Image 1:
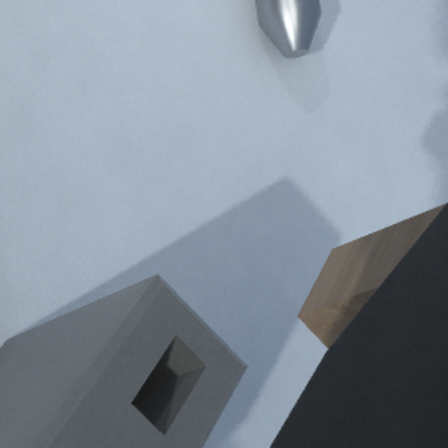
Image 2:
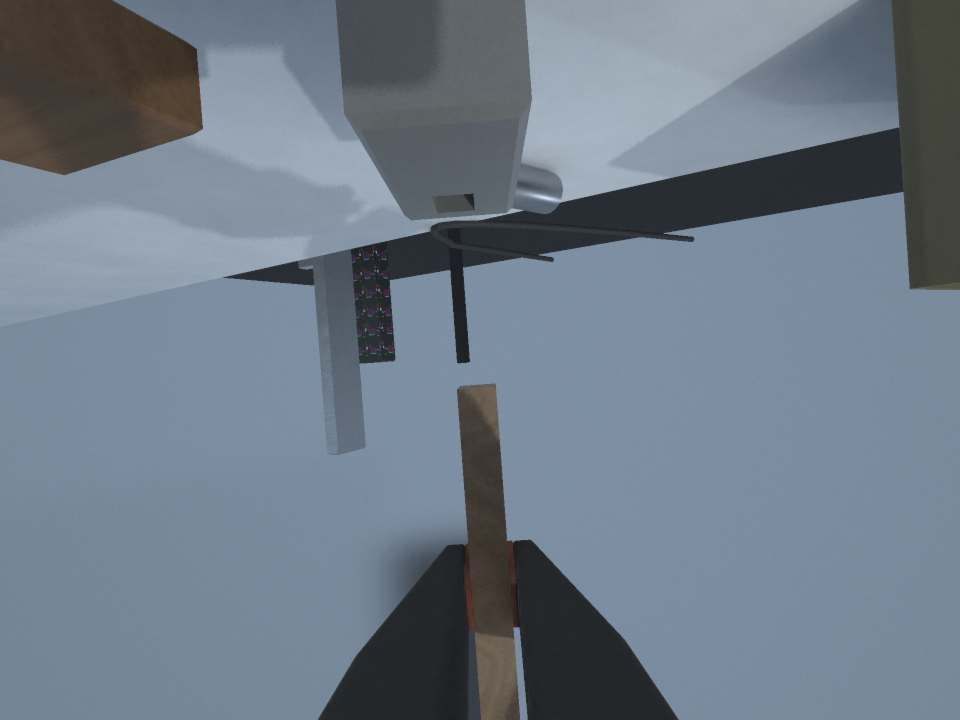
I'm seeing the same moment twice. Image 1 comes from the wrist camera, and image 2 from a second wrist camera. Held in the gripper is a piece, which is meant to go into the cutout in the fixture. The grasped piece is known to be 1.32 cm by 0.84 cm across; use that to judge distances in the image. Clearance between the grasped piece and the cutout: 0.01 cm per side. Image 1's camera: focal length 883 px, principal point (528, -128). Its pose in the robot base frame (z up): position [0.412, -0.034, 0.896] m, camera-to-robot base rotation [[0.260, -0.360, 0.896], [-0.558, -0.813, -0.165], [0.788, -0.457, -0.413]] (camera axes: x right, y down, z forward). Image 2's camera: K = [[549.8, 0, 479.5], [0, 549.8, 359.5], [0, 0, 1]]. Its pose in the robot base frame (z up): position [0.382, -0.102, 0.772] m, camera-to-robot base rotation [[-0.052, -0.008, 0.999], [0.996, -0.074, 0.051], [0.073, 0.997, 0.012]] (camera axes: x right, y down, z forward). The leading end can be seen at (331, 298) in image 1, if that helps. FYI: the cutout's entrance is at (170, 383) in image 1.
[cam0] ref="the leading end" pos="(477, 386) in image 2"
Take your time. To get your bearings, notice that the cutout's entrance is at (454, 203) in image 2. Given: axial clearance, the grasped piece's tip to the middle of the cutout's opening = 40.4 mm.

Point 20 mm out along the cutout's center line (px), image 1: (244, 357)
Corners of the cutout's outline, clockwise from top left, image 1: (176, 334), (207, 365), (164, 435), (130, 403)
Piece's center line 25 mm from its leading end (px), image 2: (485, 495)
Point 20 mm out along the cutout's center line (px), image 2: (461, 295)
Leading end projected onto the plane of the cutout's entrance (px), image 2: (464, 208)
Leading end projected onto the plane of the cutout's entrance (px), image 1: (176, 355)
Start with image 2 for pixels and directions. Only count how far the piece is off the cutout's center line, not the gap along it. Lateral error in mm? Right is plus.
2.1 mm
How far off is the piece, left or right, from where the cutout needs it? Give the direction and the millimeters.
2.1 mm right
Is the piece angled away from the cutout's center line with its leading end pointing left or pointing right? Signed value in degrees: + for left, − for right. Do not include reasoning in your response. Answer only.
0
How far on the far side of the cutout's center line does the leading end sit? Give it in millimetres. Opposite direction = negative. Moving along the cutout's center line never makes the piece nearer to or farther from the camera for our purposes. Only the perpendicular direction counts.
4.0
